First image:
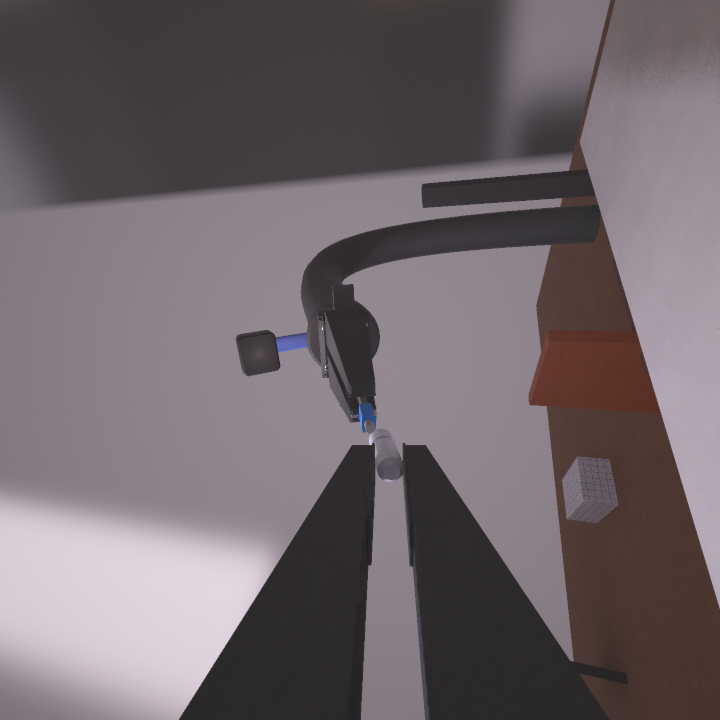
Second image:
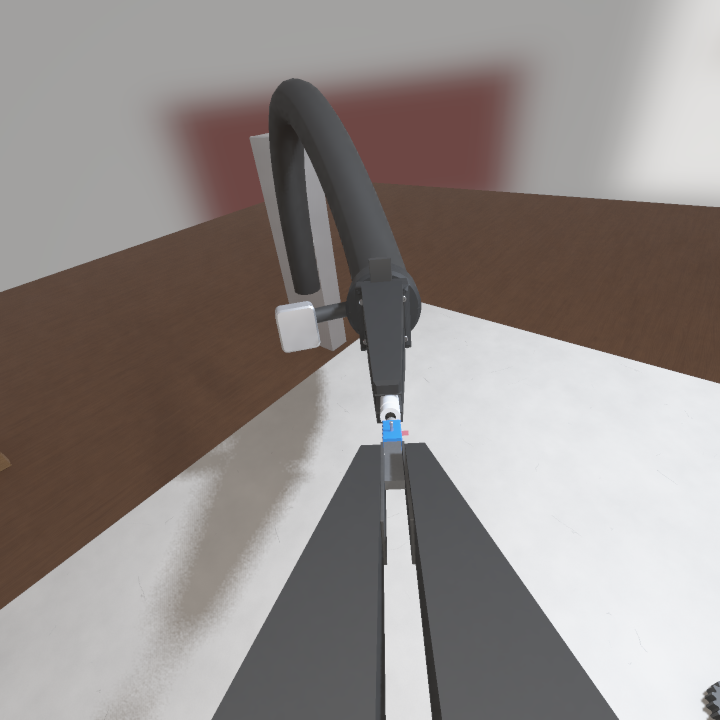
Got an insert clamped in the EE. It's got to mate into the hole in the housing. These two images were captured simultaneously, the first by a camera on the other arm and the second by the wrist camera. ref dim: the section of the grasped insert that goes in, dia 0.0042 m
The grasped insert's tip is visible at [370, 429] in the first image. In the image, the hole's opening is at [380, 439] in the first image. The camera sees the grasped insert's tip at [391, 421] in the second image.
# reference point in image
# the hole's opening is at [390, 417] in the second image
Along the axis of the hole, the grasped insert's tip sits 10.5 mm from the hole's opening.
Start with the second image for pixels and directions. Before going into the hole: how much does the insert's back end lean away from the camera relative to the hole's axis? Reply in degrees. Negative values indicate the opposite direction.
0

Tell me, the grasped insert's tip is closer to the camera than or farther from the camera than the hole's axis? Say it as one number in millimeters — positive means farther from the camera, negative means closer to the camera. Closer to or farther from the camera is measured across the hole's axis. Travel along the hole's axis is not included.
-2.7

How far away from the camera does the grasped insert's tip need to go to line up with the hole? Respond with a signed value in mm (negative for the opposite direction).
2.7
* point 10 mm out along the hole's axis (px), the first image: [376, 428]
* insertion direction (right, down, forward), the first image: [0.10, 0.26, -0.96]
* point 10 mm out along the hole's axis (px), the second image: [390, 426]
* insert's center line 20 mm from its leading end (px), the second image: [392, 444]
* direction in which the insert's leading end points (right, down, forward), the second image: [0.06, -0.27, 0.96]
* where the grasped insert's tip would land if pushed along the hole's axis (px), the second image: [390, 411]
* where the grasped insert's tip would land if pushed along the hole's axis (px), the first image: [373, 440]
